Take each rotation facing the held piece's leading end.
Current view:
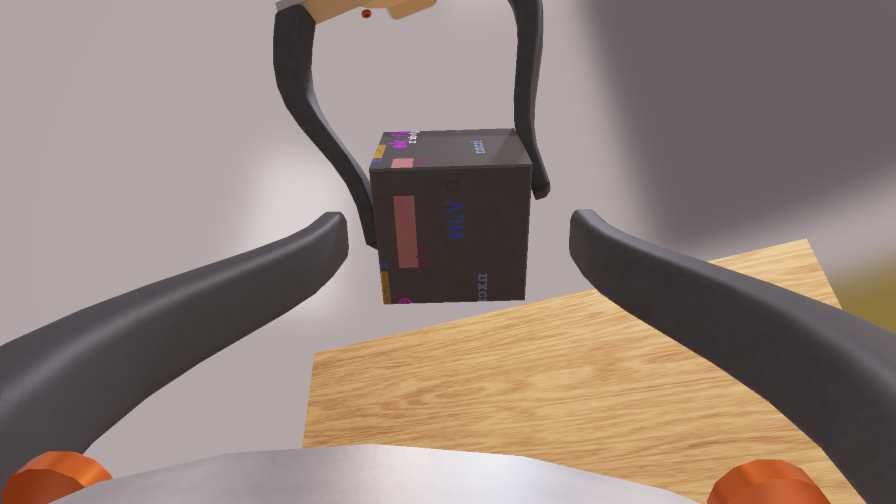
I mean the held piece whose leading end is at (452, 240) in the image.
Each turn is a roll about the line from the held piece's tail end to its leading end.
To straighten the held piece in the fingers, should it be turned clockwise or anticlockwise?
anticlockwise
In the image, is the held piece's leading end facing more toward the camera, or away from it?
toward
